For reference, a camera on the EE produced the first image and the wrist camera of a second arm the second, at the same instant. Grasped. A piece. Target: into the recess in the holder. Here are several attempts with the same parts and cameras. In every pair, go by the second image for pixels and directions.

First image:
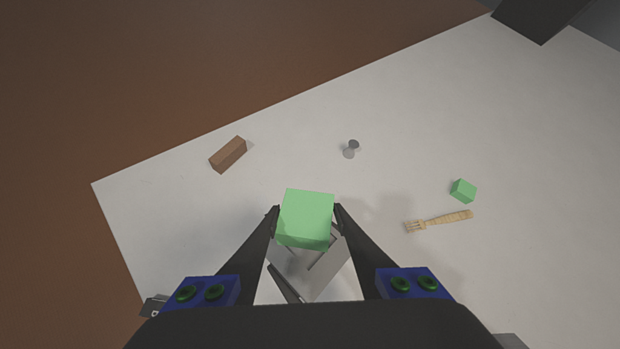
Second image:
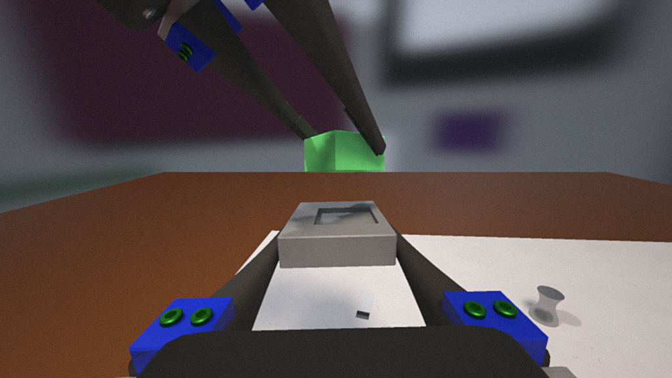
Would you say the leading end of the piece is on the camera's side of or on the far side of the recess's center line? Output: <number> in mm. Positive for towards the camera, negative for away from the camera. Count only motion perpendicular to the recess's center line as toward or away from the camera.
-3
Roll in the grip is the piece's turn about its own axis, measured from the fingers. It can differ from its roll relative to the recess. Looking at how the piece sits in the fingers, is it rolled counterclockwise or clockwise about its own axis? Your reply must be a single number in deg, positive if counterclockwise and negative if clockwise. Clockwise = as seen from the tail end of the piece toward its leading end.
-12
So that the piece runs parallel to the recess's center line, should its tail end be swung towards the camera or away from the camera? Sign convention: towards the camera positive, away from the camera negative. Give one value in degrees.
7

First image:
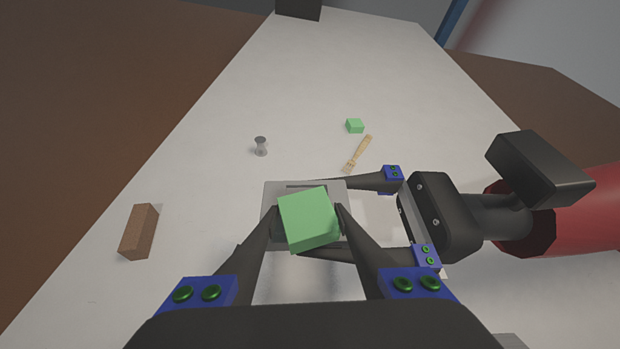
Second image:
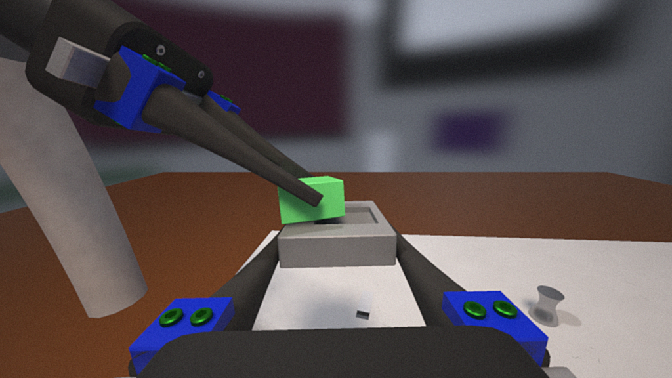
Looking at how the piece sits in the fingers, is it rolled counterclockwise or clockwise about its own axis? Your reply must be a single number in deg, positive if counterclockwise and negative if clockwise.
15
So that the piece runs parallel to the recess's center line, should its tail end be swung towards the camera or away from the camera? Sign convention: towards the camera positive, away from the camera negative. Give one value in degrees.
2
